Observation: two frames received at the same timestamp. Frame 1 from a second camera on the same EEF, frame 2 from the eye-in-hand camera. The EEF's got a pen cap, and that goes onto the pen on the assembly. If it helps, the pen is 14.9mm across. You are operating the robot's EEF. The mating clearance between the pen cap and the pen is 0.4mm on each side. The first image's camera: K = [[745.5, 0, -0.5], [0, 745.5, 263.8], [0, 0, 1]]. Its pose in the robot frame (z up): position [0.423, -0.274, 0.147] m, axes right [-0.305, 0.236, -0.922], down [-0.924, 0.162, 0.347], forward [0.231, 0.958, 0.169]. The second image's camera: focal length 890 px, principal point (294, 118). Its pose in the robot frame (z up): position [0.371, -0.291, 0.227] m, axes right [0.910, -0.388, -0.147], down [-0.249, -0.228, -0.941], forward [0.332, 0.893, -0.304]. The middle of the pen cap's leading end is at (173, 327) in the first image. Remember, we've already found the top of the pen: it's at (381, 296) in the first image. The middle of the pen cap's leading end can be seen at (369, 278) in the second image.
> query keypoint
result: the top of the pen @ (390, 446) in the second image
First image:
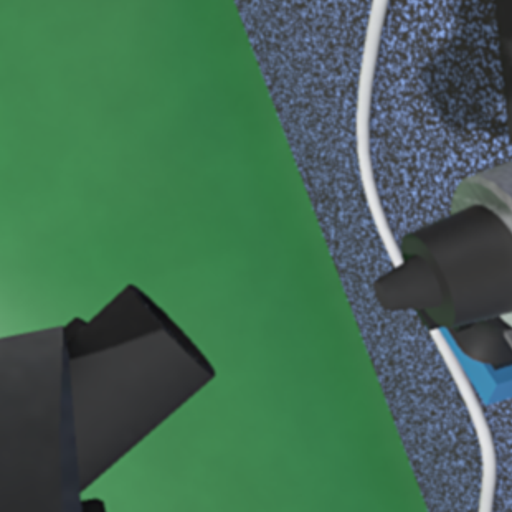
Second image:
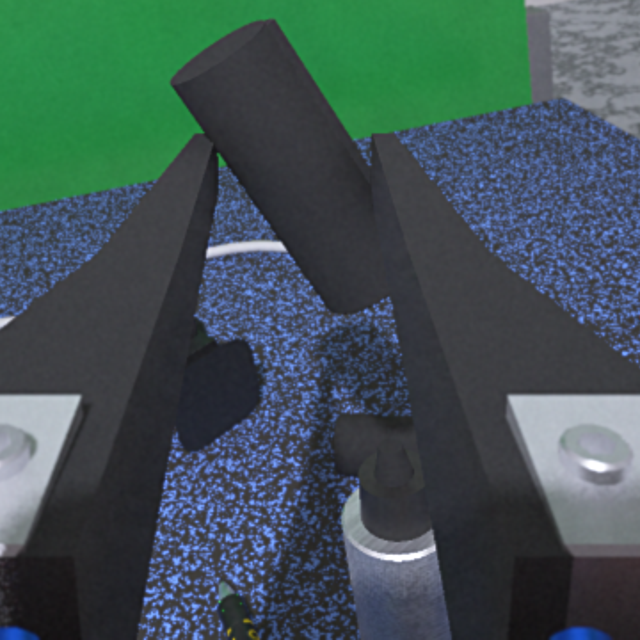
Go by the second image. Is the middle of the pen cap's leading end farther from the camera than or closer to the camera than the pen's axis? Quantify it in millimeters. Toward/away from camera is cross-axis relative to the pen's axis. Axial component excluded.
14.1 mm farther
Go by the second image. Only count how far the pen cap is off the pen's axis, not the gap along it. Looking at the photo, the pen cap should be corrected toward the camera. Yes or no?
Yes
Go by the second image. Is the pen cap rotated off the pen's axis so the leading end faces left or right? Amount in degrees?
24° right
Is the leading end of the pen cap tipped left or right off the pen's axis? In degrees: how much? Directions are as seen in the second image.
24° right
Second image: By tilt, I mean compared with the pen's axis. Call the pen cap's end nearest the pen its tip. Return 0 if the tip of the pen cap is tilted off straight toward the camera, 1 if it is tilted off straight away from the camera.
1
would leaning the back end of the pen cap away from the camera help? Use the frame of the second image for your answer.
yes
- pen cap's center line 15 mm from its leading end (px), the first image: (104, 389)
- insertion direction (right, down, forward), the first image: [0.92, -0.35, -0.17]
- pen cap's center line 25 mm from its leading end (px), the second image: (300, 176)
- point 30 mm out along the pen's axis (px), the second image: (370, 303)
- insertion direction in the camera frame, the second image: [0.15, 0.94, 0.30]
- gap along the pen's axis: 27.1 mm
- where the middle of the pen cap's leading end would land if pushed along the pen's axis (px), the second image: (386, 399)
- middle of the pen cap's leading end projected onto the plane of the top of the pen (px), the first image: (343, 268)
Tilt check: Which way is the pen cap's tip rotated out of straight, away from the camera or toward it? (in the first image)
The tip is rotated 7° toward the camera.
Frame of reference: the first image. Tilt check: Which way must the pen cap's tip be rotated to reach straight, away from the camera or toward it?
The tip must be rotated 7° away from the camera.
